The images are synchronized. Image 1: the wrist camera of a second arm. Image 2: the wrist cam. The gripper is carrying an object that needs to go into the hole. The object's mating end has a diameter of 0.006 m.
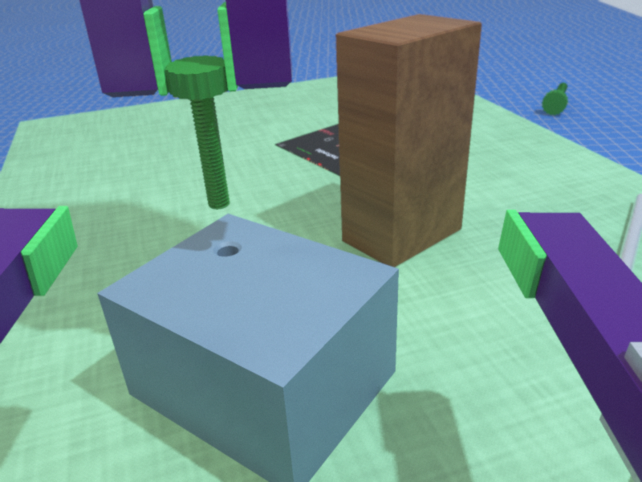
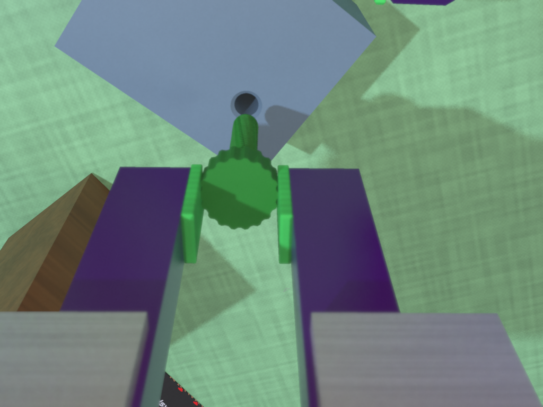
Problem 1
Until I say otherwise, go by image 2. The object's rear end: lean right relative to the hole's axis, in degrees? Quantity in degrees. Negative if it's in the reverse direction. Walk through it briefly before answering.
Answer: Leading end at [245, 125]
30 mm back along its center line: [240, 178]
If it were straight, that would be at [241, 185]
The difference has a component of 1.6 px left
At about 5.24 px/mm, that's 1.6 / 5.24 = 0.3 mm
Its rear end leans asin(0.3 / 30) = 1° that way, so its leading end points right
So: -1

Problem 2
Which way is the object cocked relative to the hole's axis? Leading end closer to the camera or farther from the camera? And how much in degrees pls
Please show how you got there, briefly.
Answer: If it were straight, the object would be seen about 22° from end-on
It's seen about 19° from end-on
Its rear end leans 22 - 19 = 3° closer to the camera, so its leading end points farther from the camera
So: farther, 3°

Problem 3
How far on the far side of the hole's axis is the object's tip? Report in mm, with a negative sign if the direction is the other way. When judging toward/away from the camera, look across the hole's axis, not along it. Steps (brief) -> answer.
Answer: Image 2: leading end at [245, 125], hole at [246, 105]
Image 1: leading end at [219, 204], hole at [227, 248]
Let g be the gap along the axis, d the offset away from image 2's camera, and s the offset to the right in image 2
s ≈ 0.2 mm
In image 2 it looks 4.5 mm out along the axis: 0.35 g + 0.94 d = 4.5
In image 1 it looks 12.2 mm out along the axis: 0.86 g + 0.5 d + 0.13 s = 12.2
Solving: g = 14.5 mm, d = -0.6 mm
So: -0.6

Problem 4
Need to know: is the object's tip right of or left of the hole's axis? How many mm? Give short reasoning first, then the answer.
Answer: Leading end at [245, 125], hole at [246, 105]
Gap along the axis ≈ 14.5 mm
Pushed straight in, it lands at [247, 103]
Its miss has a component of 0.7 px right
Scale that way ≈ 3.94 px/mm
Offset = 0.7 / 3.94 = 0.2 mm
So: right, 0.2 mm
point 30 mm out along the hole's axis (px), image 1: [211, 149]
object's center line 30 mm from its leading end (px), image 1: [201, 95]
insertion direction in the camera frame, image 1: [0.05, 0.85, 0.52]
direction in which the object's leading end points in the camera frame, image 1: [0.04, 0.82, 0.57]
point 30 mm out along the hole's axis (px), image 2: [242, 156]
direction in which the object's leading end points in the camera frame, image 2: [-0.01, -0.45, 0.89]
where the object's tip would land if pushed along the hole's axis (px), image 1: [226, 250]
